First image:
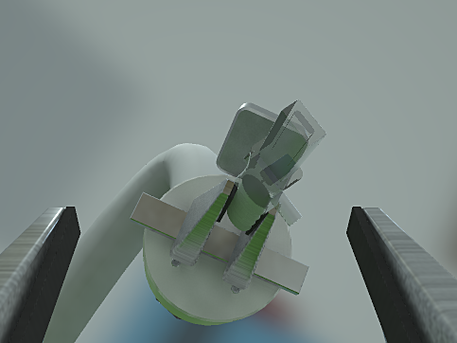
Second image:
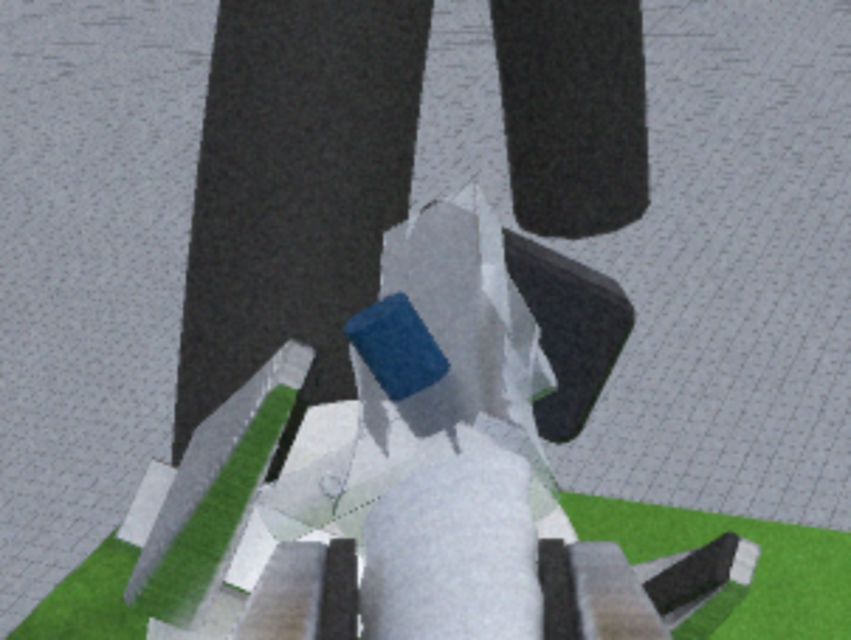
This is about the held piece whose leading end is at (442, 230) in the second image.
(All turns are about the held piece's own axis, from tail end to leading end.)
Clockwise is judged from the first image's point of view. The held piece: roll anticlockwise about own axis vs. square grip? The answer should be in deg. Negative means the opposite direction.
-30
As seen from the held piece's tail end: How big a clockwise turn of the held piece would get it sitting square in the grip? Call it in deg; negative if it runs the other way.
30
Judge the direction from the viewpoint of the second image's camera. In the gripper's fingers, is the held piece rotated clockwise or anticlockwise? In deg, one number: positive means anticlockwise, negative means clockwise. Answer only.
30
